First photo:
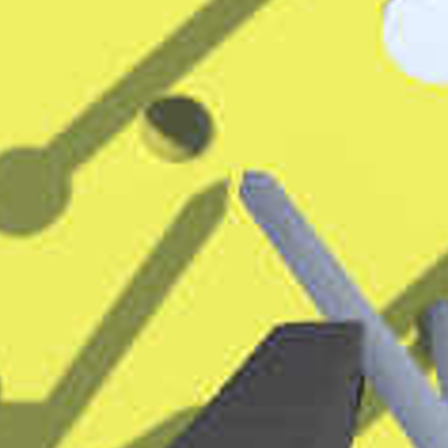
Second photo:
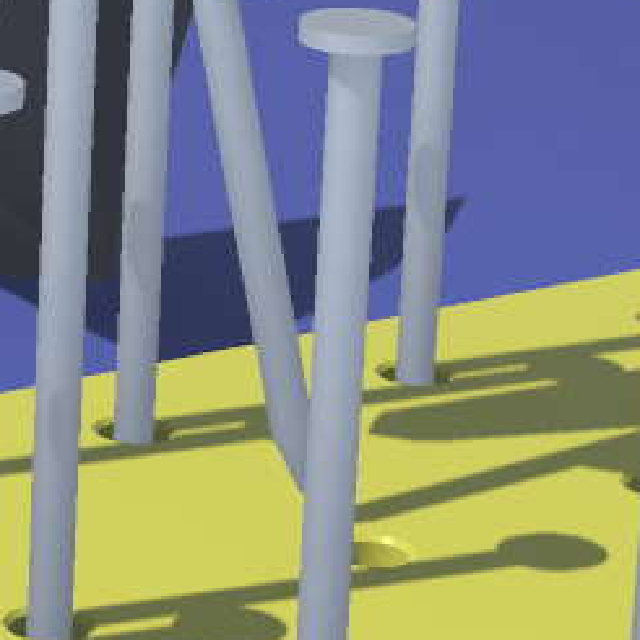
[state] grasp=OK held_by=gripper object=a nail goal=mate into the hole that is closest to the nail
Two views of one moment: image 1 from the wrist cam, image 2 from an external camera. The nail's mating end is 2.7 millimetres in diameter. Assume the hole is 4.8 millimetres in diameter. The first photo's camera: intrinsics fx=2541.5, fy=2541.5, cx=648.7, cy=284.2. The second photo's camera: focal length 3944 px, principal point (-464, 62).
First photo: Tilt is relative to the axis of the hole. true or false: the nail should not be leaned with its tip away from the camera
true
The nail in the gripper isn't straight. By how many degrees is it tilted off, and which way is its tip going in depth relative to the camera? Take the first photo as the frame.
2°, tip away from the camera
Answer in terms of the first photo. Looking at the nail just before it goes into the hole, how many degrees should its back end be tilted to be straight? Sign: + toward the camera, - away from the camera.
-2°
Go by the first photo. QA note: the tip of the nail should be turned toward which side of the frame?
Right
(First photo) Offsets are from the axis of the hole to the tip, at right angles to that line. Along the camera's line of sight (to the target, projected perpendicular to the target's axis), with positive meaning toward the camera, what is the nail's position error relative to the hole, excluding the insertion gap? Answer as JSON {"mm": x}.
{"mm": -2}
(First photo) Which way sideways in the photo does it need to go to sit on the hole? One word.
left
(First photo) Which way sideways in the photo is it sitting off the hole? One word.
right
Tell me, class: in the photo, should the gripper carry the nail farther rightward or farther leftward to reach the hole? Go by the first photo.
It should carry it farther leftward.
